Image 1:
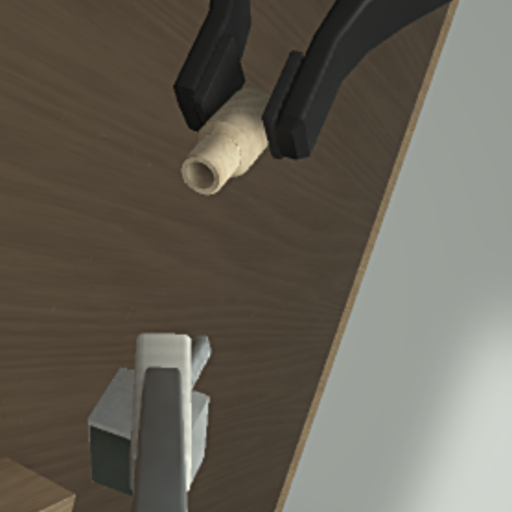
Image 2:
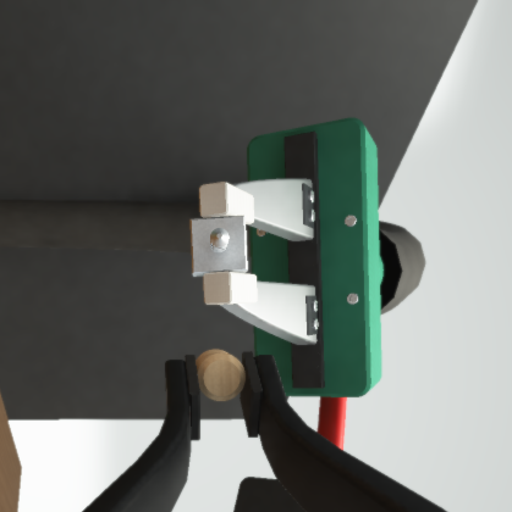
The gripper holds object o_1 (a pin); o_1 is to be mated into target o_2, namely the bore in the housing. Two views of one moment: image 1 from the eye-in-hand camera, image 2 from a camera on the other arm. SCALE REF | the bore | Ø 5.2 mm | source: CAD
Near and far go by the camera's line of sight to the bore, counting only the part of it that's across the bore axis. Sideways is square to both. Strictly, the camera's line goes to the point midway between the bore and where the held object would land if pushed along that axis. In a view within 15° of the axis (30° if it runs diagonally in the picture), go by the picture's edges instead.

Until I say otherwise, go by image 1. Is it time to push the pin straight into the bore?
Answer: No. Tilt the pin's back end 5° left and 3° away from the camera, pivoting on its leading end. Move the pin 0.018 m left and 0.029 m toward the camera. Then slide it straight in.
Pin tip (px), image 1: (204, 337)
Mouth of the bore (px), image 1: (200, 175)
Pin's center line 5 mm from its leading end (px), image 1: (195, 354)
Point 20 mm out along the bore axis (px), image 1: (141, 240)
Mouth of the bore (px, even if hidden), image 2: (211, 367)
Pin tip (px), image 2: (219, 235)
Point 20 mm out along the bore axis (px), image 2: (205, 361)
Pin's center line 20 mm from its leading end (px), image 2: (218, 244)
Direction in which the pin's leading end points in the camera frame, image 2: [-0.11, 0.09, -0.99]
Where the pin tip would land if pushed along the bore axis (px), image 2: (220, 234)
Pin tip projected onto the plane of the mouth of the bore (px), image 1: (210, 328)

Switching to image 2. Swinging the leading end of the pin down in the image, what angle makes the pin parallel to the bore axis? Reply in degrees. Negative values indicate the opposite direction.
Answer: 0
